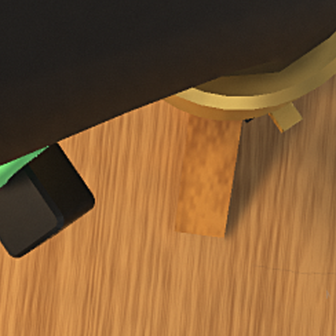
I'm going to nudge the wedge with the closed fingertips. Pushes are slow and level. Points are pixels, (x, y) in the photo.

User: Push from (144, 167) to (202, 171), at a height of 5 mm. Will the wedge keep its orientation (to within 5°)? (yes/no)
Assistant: no
